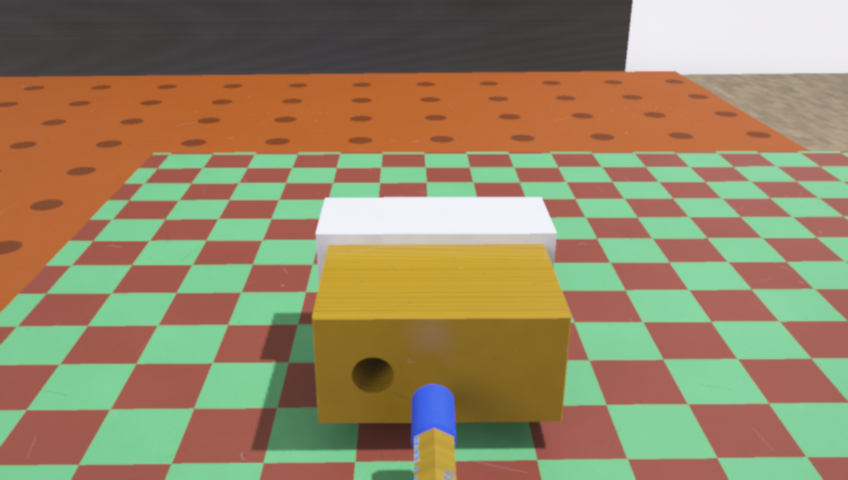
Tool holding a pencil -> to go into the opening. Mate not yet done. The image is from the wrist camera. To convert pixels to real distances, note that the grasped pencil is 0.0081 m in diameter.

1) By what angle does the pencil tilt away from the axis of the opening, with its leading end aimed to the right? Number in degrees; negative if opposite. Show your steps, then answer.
Leading end at [432, 398]
10 mm back along its center line: [433, 433]
If it were straight, that would be at [434, 430]
The difference has a component of 0.6 px to the left
At about 5.53 px/mm, that's 0.6 / 5.53 = 0.1 mm
Its back end leans asin(0.1 / 10) = 1° that way, so its leading end points to the right
Answer: 1

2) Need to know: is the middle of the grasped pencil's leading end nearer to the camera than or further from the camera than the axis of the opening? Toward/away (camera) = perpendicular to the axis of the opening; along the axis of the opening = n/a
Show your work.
Leading end at [432, 398], opening at [373, 375]
Gap along the axis ≈ 6.3 mm
Pushed straight in, it lands at [431, 379]
Its miss has a component of 3.6 px further from the camera
Scale that way ≈ 4.24 px/mm
Offset = 3.6 / 4.24 = 0.8 mm
Answer: further

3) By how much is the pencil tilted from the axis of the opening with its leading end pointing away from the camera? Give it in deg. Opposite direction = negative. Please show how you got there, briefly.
Leading end at [432, 398]
10 mm back along its center line: [433, 433]
If it were straight, that would be at [434, 430]
The difference has a component of 2.6 px further from the camera
At about 4.51 px/mm, that's 2.6 / 4.51 = 0.6 mm
Its back end leans asin(0.6 / 10) = 3° that way, so its leading end points nearer to the camera
Answer: -3

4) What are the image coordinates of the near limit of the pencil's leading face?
[433, 385]

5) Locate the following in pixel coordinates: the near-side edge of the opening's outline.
[372, 357]

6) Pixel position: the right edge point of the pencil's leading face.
[448, 398]

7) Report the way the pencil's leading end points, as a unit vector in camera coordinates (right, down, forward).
[-0.01, -0.46, 0.89]
